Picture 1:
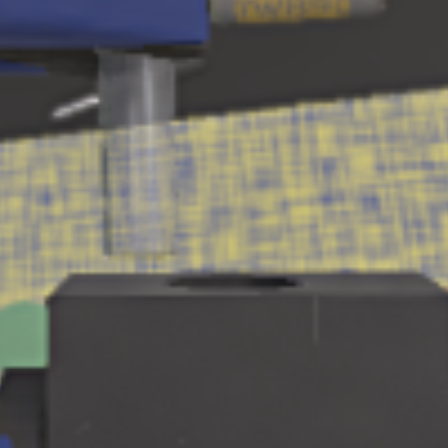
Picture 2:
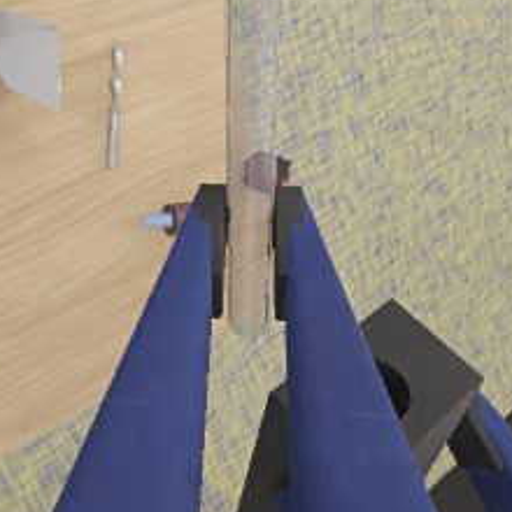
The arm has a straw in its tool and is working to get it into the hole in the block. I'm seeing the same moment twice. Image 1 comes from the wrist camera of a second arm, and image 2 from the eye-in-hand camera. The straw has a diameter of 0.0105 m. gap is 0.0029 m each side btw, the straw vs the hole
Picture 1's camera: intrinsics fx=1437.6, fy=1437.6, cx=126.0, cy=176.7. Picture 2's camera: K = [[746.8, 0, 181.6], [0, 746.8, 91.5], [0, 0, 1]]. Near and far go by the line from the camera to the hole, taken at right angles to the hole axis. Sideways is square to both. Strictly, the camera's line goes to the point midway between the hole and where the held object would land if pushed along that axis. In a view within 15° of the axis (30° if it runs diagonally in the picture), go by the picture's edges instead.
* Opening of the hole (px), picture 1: [232, 282]
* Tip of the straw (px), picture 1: [141, 255]
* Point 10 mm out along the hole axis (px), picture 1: [232, 198]
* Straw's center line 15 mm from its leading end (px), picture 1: [137, 149]
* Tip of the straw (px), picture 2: [248, 320]
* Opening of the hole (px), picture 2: [375, 389]
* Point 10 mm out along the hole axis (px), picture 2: [385, 365]
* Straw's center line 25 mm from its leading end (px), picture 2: [249, 248]
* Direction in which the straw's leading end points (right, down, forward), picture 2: [0.04, 0.83, 0.55]
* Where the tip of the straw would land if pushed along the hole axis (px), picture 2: [247, 322]
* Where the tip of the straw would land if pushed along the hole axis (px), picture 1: [141, 261]
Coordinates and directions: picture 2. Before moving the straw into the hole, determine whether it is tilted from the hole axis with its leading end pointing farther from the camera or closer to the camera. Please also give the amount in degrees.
2° closer
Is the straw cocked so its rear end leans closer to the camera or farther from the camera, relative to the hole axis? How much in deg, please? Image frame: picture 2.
2° farther
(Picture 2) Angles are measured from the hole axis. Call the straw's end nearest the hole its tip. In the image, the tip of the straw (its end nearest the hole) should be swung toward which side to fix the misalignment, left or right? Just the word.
left
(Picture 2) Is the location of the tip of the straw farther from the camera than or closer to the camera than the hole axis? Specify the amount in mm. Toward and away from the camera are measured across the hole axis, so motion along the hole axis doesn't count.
4 mm farther
